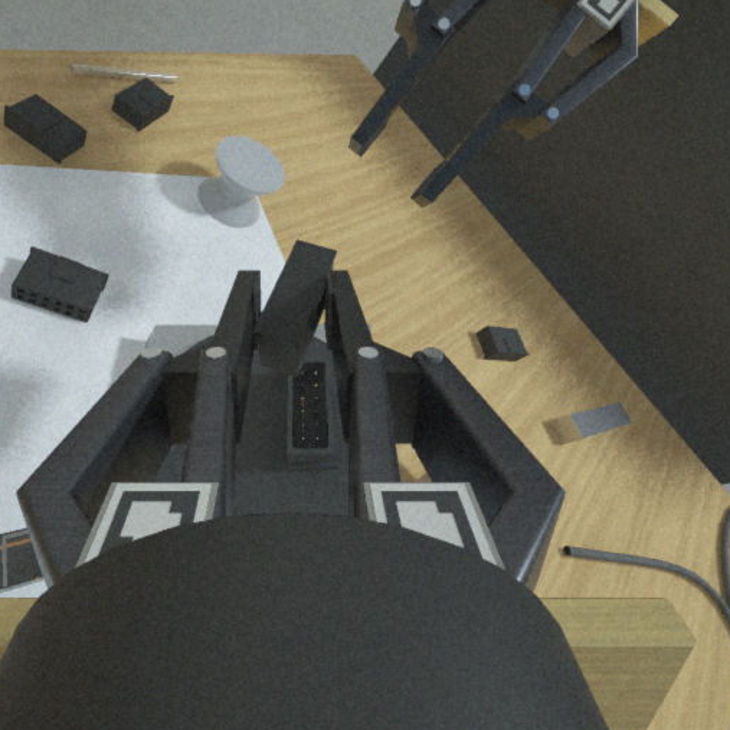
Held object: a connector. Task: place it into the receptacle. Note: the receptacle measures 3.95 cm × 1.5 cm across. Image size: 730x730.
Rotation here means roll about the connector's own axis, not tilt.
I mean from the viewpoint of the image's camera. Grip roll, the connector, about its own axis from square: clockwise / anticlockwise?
Clockwise
